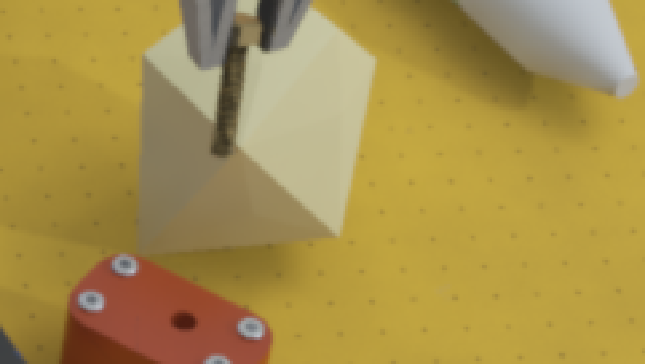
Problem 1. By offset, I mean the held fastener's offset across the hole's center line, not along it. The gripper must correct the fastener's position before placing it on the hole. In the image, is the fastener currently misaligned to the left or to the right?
To the right
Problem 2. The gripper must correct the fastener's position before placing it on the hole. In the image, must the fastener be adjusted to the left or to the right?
To the left
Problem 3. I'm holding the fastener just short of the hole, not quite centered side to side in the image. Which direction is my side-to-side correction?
Leftward.
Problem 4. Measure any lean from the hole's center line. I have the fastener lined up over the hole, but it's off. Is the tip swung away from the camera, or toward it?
Toward the camera.
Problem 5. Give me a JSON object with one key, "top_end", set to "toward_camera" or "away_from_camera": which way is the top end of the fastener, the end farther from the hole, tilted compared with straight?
{"top_end": "away_from_camera"}
